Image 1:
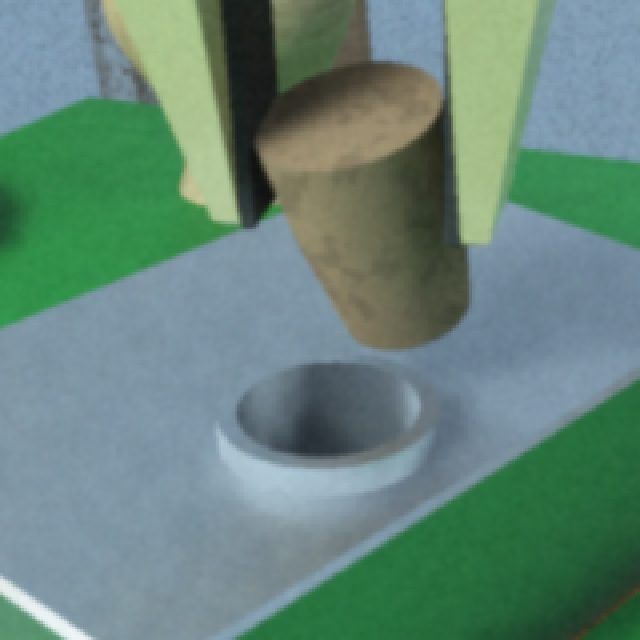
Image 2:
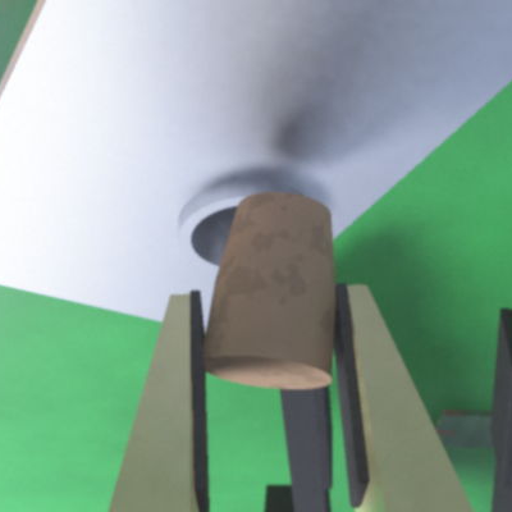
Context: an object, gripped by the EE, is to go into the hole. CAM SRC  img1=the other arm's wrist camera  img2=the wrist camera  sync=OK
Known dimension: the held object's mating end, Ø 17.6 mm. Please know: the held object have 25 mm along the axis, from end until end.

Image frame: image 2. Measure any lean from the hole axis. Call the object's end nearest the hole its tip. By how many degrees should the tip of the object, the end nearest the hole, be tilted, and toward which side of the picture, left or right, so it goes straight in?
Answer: 10° to the left
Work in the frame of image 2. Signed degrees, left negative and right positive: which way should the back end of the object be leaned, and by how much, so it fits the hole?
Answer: +10°
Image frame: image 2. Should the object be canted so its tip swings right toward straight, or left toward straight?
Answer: Left
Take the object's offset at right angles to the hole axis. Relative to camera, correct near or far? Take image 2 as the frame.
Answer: Far
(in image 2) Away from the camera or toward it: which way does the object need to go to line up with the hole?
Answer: away
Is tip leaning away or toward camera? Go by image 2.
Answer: toward
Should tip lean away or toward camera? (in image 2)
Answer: away
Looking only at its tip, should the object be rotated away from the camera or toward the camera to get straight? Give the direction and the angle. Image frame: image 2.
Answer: Away from the camera, 13°
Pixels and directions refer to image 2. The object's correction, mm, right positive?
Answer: -6.0 mm
